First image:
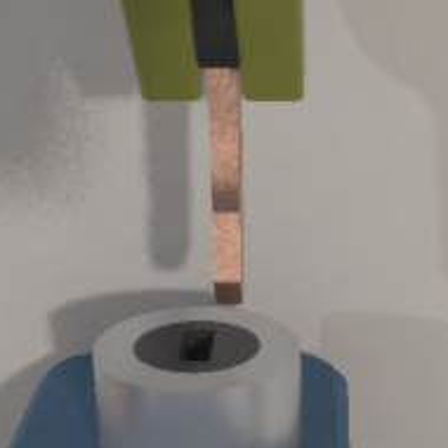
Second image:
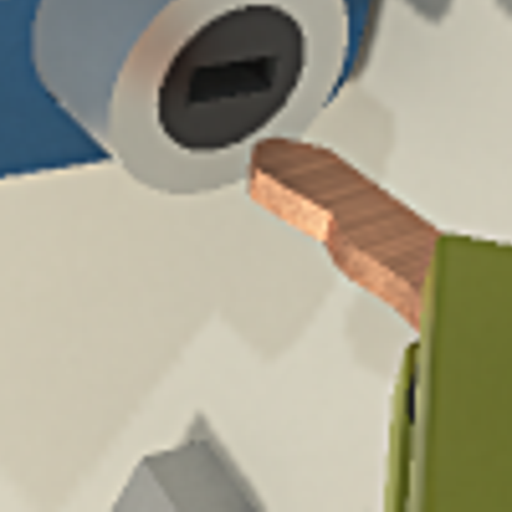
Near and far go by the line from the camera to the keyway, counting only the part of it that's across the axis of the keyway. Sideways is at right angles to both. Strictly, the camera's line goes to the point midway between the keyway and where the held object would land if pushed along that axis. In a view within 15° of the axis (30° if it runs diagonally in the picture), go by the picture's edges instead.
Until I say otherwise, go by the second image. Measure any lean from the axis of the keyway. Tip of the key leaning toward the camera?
Yes
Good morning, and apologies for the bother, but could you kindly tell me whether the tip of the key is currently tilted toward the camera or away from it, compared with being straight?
Toward
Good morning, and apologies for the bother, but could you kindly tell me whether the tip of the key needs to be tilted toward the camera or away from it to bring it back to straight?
Away
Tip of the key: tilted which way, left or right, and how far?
3° to the left
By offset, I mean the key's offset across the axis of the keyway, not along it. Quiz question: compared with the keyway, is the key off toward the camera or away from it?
Away from it
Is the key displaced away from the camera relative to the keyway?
Yes
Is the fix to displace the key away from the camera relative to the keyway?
No
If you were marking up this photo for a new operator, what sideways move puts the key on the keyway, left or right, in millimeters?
Right, 2.8 mm
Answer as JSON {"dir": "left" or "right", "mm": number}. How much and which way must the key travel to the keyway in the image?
{"dir": "right", "mm": 2.8}
